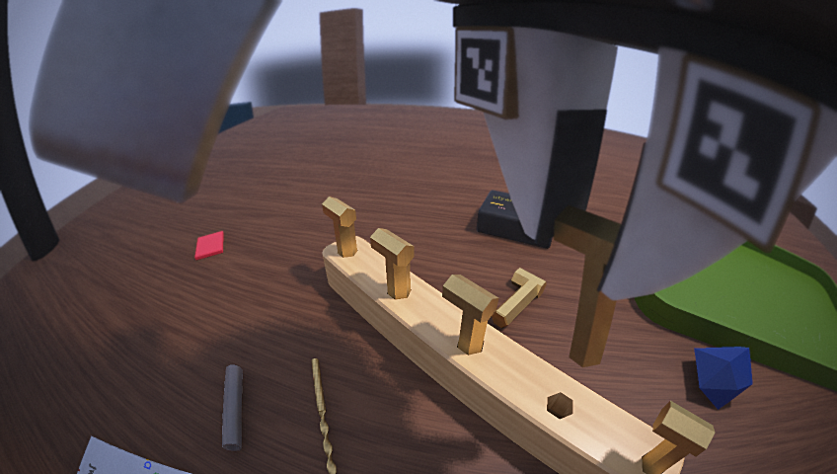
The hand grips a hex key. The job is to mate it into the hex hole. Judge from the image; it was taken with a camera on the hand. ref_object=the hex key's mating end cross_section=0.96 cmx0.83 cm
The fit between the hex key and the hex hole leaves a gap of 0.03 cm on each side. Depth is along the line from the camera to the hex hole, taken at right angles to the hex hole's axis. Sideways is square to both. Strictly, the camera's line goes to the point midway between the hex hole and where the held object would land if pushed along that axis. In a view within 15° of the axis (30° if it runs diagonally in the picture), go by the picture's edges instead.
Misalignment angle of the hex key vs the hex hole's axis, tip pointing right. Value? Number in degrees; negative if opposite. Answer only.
11
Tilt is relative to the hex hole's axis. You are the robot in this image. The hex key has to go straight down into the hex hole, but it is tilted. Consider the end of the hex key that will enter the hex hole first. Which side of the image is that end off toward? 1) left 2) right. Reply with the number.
2
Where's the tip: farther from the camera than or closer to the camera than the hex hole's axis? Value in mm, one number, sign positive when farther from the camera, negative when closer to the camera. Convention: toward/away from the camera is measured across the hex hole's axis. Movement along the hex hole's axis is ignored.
-2.8
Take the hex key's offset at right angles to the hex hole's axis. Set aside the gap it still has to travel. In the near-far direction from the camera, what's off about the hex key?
It's too near the camera.
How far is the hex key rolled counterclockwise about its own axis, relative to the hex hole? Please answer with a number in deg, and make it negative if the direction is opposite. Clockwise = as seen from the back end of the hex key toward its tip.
-16
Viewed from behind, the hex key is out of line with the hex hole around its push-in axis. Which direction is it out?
Clockwise
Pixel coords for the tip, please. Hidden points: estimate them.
[585, 355]
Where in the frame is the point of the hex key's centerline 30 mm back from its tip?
[605, 251]
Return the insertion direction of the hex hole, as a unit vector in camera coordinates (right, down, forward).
[0.00, 0.84, 0.55]
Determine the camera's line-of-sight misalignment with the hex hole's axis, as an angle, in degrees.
34°
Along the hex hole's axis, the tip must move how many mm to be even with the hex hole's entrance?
28.7 mm
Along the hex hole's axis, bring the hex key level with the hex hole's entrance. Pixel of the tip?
[553, 409]
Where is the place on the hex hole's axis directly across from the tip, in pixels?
[593, 351]
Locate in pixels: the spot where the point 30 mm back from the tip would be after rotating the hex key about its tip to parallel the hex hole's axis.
[631, 261]
